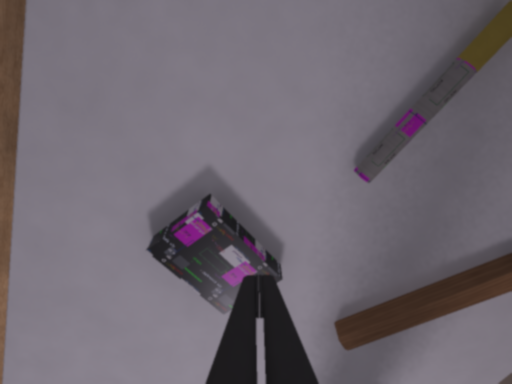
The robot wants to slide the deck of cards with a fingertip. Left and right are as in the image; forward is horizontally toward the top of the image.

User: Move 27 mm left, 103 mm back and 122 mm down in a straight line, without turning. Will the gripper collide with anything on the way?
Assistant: Yes
